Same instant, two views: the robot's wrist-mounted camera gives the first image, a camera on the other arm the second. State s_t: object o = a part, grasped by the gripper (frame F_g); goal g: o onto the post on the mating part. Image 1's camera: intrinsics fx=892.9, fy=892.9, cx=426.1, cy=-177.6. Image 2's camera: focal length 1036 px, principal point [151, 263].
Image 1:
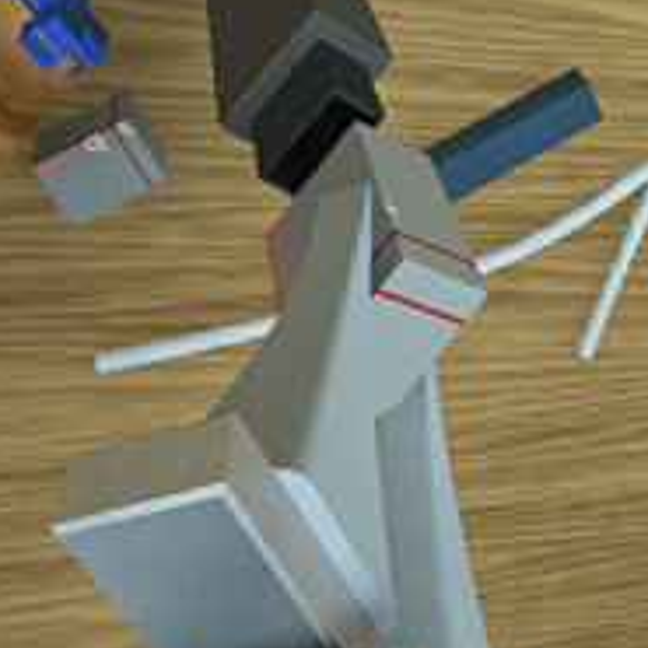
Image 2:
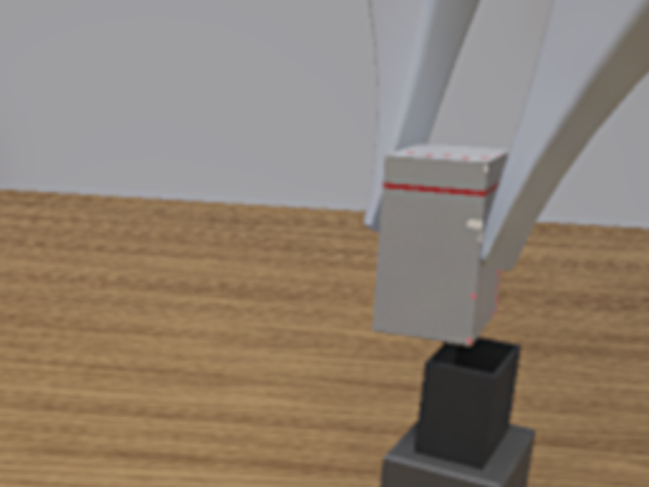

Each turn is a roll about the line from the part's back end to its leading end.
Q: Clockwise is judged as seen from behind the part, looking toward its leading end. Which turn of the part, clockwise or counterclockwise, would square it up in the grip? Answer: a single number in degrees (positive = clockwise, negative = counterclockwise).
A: +32

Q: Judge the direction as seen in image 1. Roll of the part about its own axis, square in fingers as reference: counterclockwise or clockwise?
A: Counterclockwise

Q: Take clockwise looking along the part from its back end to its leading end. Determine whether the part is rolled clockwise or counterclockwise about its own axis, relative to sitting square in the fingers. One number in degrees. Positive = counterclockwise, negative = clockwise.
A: +32

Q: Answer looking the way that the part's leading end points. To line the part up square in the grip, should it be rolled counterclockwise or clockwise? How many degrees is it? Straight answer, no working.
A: Clockwise, 32°
